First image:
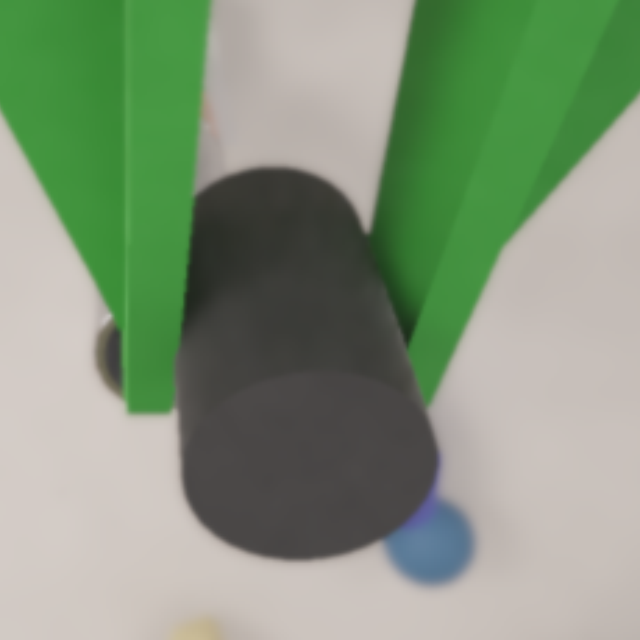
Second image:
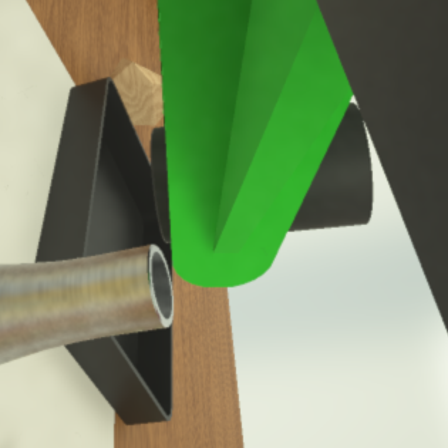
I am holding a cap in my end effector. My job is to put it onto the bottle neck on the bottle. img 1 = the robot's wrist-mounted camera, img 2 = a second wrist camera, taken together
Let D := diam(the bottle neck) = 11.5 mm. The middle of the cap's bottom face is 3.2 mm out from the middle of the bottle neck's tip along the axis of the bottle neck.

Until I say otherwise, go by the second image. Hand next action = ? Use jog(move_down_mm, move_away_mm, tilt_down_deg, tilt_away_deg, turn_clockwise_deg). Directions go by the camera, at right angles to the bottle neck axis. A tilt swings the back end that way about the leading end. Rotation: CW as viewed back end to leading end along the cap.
jog(13.3, 3.5, -5, -7, 0)
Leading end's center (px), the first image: (265, 251)
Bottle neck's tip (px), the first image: (158, 355)
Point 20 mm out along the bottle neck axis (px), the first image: (165, 490)
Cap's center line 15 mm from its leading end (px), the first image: (288, 367)
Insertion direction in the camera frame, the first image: [0.02, -0.44, 0.90]
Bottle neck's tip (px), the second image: (162, 285)
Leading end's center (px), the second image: (159, 185)
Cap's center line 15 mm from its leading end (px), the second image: (273, 172)
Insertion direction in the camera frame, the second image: [-0.94, 0.21, 0.28]
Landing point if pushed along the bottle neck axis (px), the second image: (136, 190)
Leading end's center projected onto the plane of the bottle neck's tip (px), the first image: (261, 236)
